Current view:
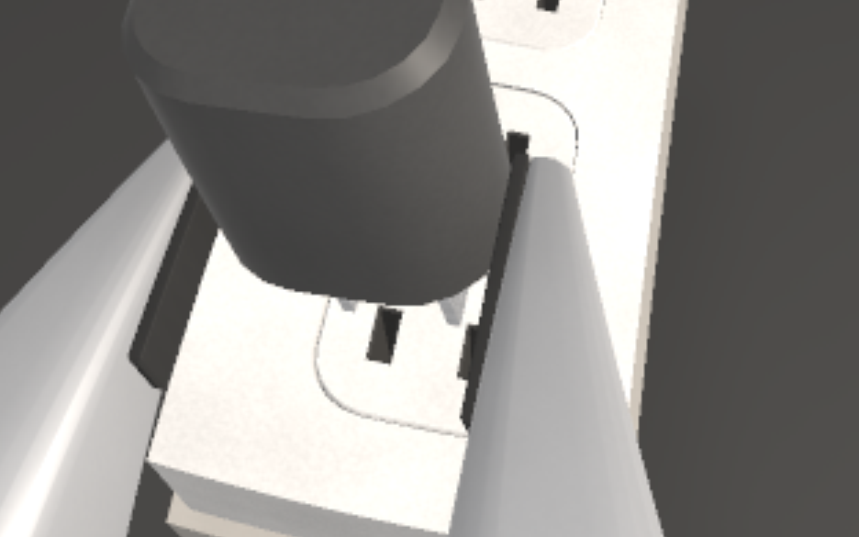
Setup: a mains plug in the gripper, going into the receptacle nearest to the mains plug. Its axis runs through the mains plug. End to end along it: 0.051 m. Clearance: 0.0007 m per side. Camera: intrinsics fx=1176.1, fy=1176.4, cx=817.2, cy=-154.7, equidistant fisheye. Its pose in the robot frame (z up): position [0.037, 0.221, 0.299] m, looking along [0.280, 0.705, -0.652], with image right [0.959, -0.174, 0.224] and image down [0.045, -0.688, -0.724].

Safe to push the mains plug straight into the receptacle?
No. Swing the mains plug's tail end 8 degrees to the right and 5 degrees nearer to the camera, pivoting on its lower end. Move the mains plug 1.9 mm to the right and 4.9 mm further from the camera. Then slide it straight in.
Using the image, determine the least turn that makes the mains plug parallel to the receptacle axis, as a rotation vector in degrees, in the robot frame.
[4, 9, 0]
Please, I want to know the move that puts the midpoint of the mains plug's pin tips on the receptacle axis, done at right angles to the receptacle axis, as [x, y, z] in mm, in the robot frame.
[1.3, 5.1, 0.0]
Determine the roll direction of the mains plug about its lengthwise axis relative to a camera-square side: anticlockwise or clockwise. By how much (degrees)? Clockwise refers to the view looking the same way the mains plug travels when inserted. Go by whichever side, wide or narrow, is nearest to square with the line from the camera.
Clockwise, 34 degrees
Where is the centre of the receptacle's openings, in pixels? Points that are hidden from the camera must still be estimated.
(429, 344)
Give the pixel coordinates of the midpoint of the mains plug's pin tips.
(407, 296)
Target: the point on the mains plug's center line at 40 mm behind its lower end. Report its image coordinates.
(316, 77)
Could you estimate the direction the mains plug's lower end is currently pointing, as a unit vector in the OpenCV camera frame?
[-0.06, 0.77, 0.63]
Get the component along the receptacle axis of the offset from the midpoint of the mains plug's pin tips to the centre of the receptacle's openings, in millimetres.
26.6 mm
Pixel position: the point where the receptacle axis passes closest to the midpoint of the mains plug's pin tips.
(418, 258)
